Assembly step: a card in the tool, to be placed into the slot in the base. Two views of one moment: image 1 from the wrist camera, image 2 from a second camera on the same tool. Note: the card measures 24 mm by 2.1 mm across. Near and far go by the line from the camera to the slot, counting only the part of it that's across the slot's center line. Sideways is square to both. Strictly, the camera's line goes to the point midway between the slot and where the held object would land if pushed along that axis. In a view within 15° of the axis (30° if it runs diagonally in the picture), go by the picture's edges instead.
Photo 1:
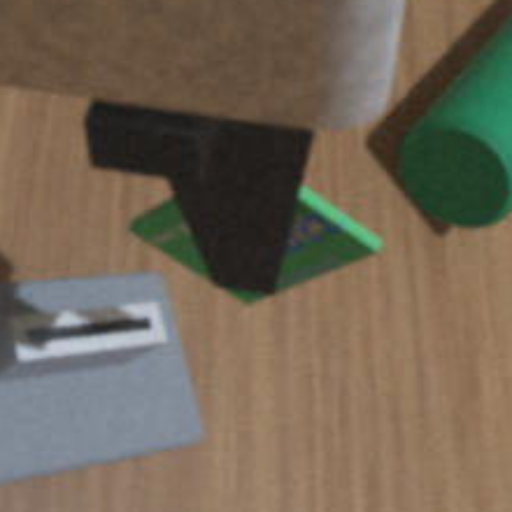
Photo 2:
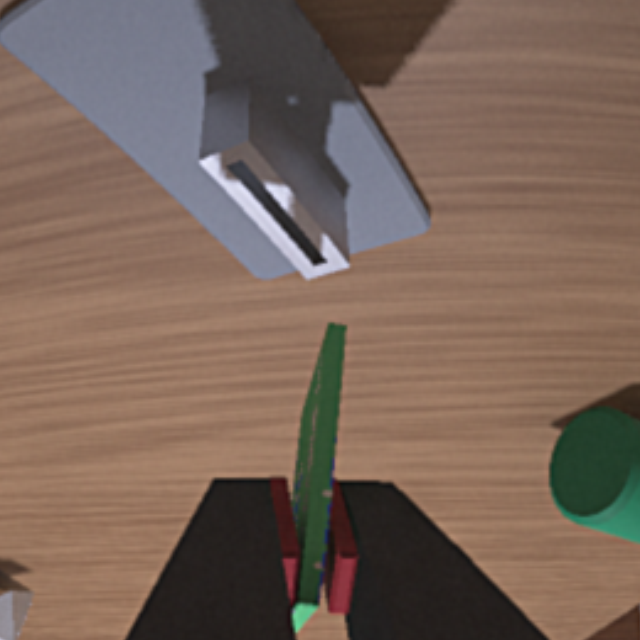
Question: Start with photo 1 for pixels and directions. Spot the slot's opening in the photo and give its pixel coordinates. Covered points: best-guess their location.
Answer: (92, 329)

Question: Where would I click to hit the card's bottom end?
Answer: (190, 264)

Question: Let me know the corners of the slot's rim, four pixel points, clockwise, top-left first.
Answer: (26, 329), (149, 316), (152, 329), (29, 344)

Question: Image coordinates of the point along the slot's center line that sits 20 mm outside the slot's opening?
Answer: (155, 289)

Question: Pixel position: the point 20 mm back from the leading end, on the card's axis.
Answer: (265, 227)

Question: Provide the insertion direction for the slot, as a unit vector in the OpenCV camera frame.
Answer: [-0.59, 0.39, 0.70]

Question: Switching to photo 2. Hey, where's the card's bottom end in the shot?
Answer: (321, 373)

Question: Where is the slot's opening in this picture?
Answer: (281, 217)

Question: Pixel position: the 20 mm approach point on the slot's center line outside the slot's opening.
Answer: (281, 336)

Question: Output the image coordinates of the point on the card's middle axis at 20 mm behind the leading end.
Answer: (305, 523)

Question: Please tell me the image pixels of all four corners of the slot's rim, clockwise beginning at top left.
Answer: (225, 166), (241, 159), (328, 262), (314, 266)

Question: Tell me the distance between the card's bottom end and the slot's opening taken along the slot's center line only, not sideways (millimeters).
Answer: 23

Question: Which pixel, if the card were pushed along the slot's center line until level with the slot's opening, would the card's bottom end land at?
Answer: (317, 234)

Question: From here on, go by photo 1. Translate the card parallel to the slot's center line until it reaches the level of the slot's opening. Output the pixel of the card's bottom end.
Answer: (116, 311)

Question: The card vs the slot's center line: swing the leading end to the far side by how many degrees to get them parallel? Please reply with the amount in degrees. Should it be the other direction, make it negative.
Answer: -4

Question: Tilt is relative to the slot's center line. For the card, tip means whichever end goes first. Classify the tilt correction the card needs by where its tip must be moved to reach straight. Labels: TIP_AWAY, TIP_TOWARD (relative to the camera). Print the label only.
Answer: TIP_TOWARD

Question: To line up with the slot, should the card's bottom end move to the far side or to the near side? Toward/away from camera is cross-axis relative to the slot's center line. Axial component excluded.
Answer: Near side

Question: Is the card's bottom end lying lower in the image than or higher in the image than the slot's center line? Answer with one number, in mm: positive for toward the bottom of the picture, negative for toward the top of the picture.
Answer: 0

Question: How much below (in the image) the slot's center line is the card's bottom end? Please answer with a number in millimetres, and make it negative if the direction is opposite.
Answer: 0

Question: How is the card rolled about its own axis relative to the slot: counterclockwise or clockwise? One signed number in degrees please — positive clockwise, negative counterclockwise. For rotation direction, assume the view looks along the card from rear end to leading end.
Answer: 35

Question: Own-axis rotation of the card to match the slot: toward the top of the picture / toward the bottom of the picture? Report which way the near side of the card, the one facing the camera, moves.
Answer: Down

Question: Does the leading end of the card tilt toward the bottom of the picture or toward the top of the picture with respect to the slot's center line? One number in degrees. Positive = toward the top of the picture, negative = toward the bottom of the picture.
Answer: 4

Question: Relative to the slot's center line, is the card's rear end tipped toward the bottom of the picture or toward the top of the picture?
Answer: Down

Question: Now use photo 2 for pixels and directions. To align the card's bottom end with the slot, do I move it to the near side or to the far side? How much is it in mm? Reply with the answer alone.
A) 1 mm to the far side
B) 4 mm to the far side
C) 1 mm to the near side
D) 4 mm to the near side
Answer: D

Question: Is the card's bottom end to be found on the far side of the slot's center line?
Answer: Yes

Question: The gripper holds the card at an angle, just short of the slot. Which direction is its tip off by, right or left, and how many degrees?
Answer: Right, 6 degrees

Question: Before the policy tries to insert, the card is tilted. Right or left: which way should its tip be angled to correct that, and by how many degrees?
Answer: Left, 6 degrees
